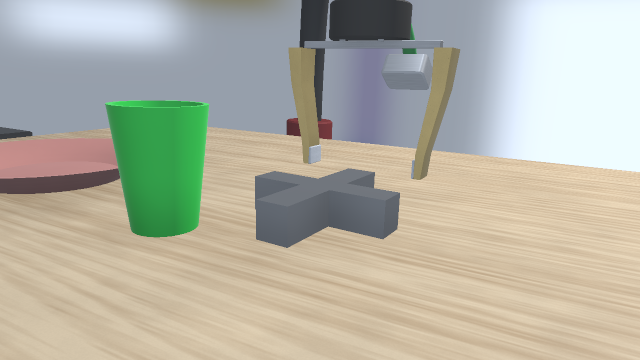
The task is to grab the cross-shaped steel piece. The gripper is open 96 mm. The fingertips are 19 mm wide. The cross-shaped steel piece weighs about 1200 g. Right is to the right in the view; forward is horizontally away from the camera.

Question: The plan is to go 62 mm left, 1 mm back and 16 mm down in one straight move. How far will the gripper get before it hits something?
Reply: About 42 mm
